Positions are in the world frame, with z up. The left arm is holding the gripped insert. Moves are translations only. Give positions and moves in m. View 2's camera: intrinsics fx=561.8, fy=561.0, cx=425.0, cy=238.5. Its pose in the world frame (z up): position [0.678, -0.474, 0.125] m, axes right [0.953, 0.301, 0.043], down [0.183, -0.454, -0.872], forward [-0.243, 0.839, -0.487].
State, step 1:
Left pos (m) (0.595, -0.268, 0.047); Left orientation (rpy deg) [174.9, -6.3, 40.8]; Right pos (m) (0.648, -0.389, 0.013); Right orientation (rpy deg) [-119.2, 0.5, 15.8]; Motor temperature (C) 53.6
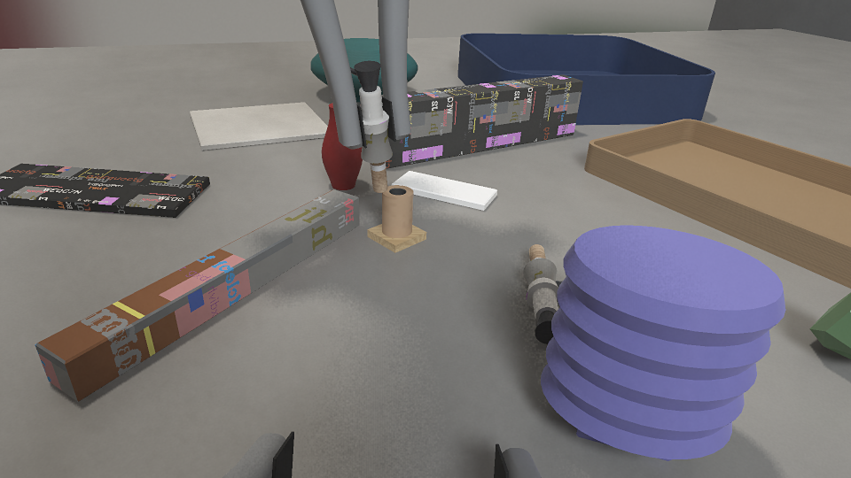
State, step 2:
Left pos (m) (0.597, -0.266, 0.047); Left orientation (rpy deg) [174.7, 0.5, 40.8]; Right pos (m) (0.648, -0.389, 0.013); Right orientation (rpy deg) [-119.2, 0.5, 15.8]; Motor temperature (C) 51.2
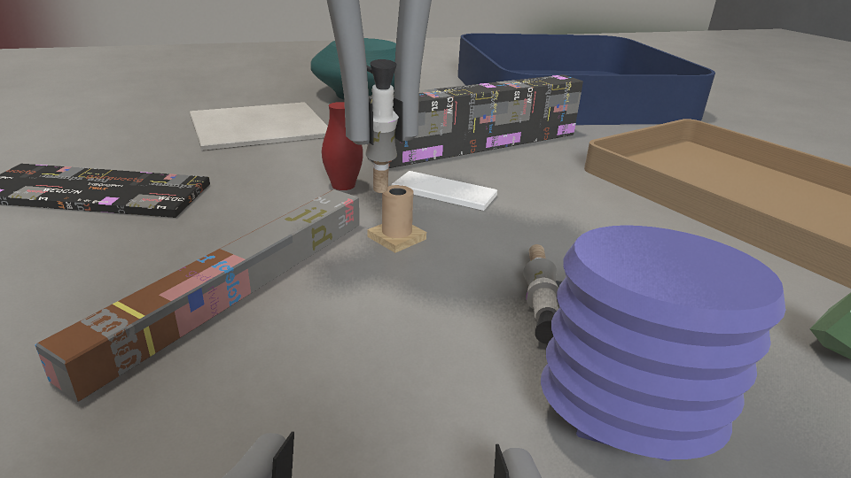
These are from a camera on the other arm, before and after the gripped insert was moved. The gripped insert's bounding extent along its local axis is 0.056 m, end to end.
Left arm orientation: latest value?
[174.7, 0.5, 40.8]

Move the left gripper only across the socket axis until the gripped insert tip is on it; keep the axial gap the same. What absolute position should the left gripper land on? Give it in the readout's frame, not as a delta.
(0.604, -0.264, 0.047)
